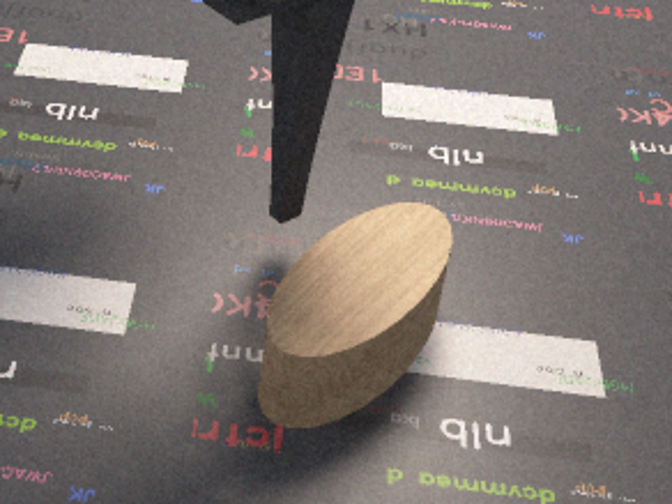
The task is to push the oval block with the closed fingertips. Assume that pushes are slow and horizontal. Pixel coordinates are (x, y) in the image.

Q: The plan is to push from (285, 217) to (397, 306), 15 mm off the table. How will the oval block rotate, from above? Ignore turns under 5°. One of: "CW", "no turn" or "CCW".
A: CW
